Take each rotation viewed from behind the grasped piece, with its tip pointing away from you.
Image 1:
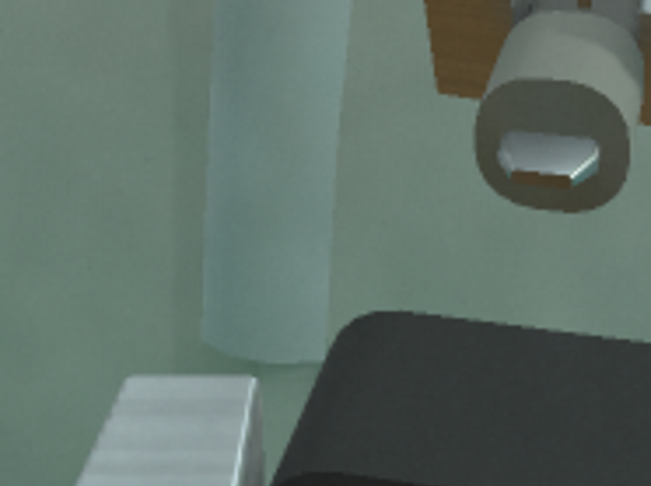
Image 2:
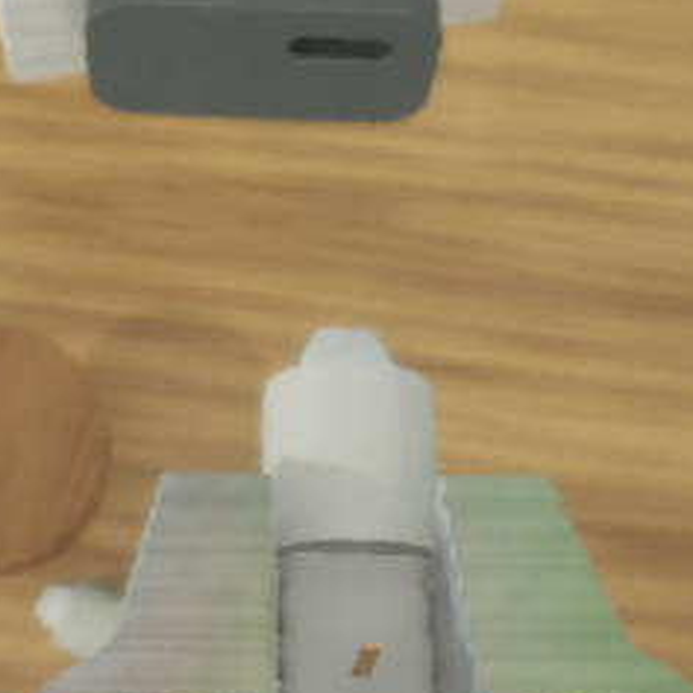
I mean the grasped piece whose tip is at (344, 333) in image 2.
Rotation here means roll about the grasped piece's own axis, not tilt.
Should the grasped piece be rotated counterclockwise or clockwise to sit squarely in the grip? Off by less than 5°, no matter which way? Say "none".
none

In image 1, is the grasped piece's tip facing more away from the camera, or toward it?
Toward
